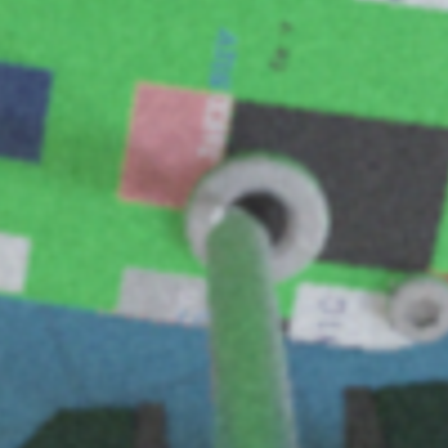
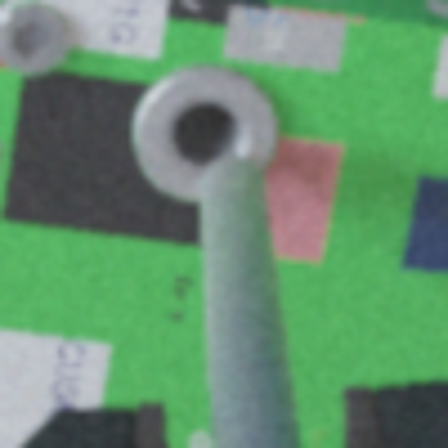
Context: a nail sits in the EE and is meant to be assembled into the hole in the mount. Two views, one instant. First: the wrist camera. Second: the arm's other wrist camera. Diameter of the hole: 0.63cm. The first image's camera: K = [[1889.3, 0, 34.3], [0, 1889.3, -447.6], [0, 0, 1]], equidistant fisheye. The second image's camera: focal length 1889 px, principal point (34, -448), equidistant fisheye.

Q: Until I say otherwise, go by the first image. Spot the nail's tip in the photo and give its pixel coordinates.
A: (233, 210)

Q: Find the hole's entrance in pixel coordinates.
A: (255, 225)

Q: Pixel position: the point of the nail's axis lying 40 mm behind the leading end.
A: (251, 413)

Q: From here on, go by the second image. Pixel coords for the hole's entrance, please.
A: (206, 137)

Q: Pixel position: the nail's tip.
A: (229, 154)

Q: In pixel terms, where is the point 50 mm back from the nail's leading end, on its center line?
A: (253, 409)

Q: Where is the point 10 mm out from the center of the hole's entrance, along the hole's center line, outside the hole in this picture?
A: (213, 172)

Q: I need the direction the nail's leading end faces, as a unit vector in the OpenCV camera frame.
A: [0.07, -0.03, 1.00]

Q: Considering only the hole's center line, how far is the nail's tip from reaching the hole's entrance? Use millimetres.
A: 0 mm

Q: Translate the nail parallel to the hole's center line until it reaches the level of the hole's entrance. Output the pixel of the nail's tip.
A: (229, 153)

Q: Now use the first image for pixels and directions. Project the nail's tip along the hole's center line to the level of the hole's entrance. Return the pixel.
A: (233, 209)

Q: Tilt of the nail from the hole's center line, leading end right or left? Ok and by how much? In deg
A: left, 2°

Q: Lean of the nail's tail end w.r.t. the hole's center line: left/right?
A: right

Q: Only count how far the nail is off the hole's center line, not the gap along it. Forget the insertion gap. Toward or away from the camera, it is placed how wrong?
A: Too much toward the camera

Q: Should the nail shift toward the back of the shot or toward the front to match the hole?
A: Toward the back

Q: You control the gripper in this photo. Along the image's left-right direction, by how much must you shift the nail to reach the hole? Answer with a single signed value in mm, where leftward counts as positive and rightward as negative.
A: -2 mm

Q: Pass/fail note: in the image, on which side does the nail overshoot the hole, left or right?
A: Left

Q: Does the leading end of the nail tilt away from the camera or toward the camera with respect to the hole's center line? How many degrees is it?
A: away, 2°

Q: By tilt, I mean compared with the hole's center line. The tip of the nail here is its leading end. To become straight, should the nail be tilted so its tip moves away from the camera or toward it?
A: It should be tilted so its tip moves toward the camera.

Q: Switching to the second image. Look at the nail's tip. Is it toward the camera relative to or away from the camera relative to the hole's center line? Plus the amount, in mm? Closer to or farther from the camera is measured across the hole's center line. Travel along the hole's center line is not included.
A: away, 2 mm

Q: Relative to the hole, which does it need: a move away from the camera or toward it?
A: toward
